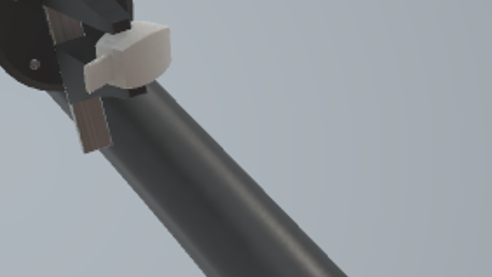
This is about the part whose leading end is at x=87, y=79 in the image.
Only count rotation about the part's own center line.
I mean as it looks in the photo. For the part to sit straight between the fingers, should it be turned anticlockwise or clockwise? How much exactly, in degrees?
11 degrees anticlockwise

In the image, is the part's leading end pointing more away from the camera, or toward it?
toward
